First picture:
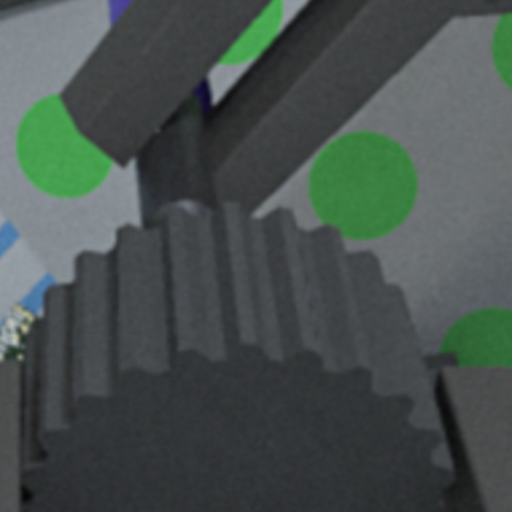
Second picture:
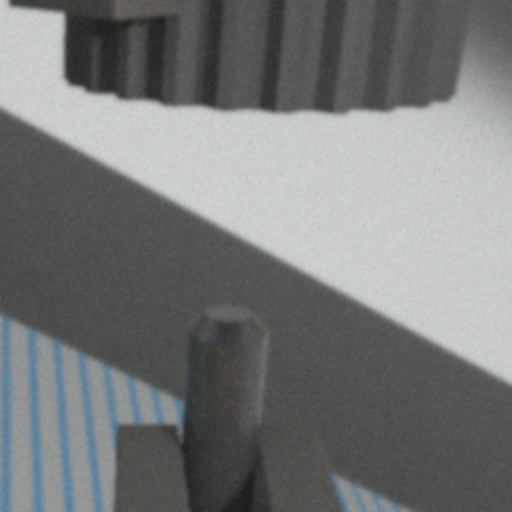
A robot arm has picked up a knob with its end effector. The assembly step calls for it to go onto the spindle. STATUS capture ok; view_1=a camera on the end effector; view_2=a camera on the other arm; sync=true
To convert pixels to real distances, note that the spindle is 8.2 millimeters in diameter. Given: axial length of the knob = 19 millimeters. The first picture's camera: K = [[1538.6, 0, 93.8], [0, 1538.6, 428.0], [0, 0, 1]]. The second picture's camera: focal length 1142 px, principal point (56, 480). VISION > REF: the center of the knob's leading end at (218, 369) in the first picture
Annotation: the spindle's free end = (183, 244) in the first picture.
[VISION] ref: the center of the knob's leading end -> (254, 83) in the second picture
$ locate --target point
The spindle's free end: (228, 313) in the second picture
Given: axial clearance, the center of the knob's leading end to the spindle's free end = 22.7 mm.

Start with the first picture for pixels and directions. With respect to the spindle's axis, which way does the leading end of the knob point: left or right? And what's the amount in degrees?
1 degree right
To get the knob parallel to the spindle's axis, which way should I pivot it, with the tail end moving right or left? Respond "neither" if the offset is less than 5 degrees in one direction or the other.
neither
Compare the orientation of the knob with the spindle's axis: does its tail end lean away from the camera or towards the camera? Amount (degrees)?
0 degrees
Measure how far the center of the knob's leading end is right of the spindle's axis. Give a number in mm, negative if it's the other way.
1.7
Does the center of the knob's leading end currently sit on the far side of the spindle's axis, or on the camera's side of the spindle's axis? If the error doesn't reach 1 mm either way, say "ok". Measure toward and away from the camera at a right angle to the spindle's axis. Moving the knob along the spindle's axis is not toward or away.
camera's side
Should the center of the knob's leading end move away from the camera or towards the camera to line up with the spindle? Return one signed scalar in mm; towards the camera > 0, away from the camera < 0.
-1.9
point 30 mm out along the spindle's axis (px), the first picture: (209, 442)
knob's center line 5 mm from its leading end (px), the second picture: (260, 24)
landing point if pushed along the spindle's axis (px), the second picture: (236, 321)
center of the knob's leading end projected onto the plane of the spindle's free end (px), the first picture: (197, 226)
